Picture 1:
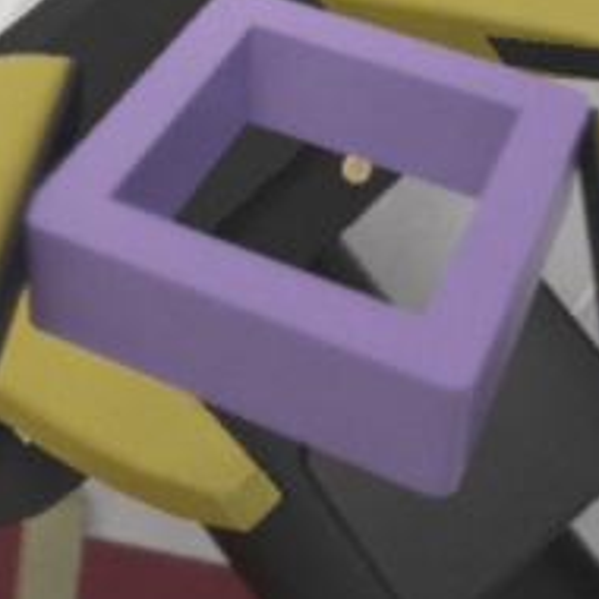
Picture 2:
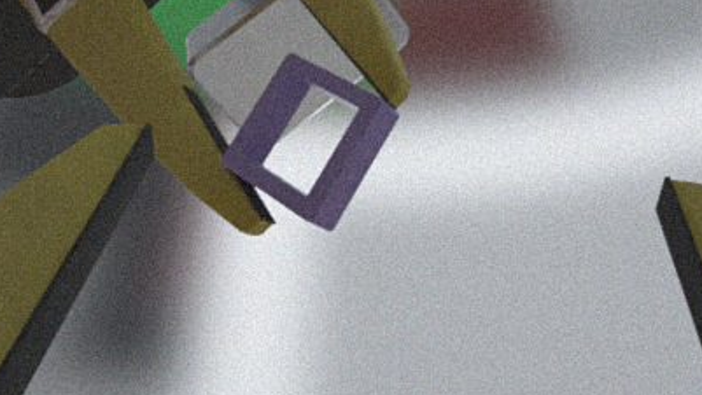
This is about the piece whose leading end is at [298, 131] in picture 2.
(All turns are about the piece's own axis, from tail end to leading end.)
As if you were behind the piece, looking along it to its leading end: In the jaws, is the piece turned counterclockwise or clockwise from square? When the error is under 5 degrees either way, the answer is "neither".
clockwise

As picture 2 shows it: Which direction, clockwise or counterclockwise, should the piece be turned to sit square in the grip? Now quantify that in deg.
clockwise, 19.4 degrees

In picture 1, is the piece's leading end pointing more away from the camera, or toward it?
away

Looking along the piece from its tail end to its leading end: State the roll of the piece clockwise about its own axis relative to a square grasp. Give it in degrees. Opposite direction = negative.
19.4
